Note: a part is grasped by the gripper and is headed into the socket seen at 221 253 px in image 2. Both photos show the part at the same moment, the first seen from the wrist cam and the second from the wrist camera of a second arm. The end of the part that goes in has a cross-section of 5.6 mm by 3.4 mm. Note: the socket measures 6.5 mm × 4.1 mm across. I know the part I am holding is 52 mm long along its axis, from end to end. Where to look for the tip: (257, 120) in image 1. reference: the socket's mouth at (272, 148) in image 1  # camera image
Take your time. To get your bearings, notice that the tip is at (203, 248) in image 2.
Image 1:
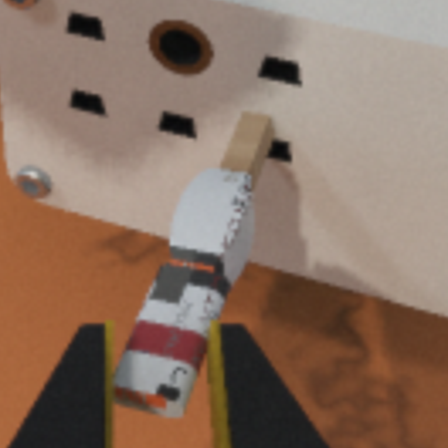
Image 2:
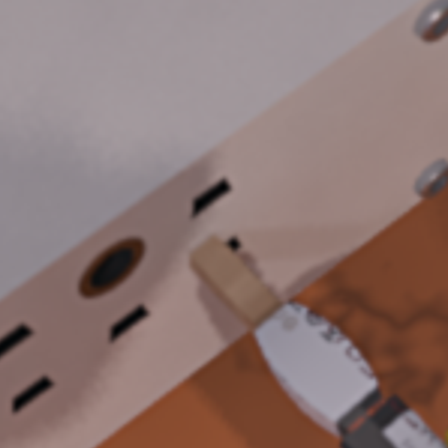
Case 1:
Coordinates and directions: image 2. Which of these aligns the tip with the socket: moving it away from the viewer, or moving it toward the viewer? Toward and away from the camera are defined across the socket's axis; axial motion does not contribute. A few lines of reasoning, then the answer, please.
Image 2: tip at (203, 248), socket at (221, 253)
Image 1: tip at (257, 120), socket at (272, 148)
Let g be the gap along the axis, d the offset away from image 2's camera, and s the offset to the right in image 2
s ≈ -1.3 mm
In image 2 it looks -2.0 mm out along the axis: 0.91 g + 0.41 d = -2.0
In image 1 it looks -3.7 mm across the axis (right is positive): 0.45 d + 0.89 s = -3.7
Solving: g = 0.3 mm, d = -5.7 mm
Answer: away
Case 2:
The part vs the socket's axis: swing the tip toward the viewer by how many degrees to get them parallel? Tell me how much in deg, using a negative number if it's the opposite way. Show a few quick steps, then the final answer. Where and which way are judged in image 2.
Tip at (203, 248)
30 mm back along its center line: (357, 409)
If it were straight, that would be at (353, 408)
The difference has a component of 4.0 px away from the viewer
At about 2.52 px/mm, that's 4.0 / 2.52 = 1.6 mm
Its back end leans asin(1.6 / 30) = 3° that way, so its tip points toward the viewer
Answer: -3
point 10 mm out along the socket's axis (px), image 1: (254, 190)
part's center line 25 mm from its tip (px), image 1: (209, 239)
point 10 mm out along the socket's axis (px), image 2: (269, 304)
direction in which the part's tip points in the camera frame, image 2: [-0.68, -0.69, 0.24]
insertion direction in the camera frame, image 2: [-0.67, -0.68, 0.29]
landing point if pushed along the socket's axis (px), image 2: (202, 247)
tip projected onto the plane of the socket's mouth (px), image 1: (257, 119)
